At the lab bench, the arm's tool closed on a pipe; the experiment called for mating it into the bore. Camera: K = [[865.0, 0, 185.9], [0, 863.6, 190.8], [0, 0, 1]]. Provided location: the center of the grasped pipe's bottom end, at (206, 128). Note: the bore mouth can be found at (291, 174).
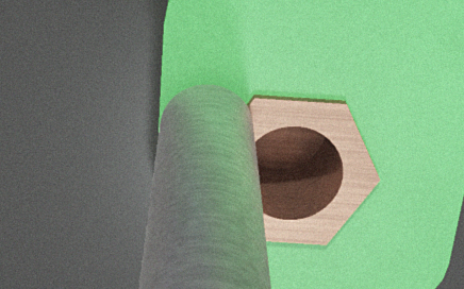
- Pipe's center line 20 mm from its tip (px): (206, 183)
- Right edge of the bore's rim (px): (343, 168)
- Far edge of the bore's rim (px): (296, 219)
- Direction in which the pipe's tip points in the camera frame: [0.02, -0.47, 0.88]
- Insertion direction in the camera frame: [0.02, -0.41, 0.91]
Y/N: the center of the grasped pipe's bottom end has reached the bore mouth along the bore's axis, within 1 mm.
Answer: Yes
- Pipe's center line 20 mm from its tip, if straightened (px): (206, 176)
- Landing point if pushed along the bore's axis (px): (206, 126)
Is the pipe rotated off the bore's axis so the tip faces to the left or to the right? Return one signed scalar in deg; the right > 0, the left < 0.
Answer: 1
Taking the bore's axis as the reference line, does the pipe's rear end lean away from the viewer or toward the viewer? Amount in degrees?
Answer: 3° away
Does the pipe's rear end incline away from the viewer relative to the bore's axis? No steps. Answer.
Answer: Yes
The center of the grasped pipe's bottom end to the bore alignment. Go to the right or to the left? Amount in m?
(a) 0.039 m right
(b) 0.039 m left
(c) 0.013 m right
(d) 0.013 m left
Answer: c
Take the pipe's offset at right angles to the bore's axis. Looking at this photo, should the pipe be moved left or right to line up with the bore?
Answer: It should be moved right.
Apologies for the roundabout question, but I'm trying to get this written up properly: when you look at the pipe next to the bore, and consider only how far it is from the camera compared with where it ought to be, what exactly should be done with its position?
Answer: Move it farther from the camera
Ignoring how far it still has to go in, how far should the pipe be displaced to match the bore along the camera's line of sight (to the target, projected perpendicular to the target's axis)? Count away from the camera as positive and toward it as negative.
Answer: +10 mm
